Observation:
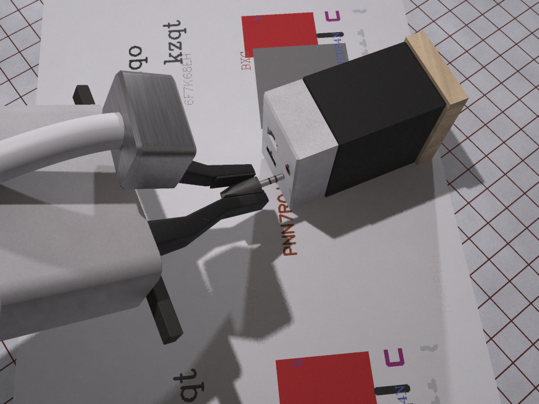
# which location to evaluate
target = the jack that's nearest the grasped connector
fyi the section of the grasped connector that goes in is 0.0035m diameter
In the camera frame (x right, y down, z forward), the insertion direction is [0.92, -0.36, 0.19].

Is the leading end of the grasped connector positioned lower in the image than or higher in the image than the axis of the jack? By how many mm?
2 mm lower

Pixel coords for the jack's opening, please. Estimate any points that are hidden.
[287, 170]

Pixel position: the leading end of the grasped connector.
[283, 175]

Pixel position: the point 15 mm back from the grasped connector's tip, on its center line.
[257, 185]

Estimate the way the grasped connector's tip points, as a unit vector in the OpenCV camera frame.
[0.92, -0.34, 0.19]

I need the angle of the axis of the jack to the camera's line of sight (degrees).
76

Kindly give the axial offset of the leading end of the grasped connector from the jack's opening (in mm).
3

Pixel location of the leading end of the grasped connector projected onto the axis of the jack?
[283, 171]

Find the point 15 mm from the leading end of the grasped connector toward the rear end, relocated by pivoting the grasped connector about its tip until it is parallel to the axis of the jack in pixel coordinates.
[257, 185]

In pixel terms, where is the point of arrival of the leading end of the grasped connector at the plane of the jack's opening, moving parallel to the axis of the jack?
[288, 174]

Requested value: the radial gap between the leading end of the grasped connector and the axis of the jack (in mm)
3
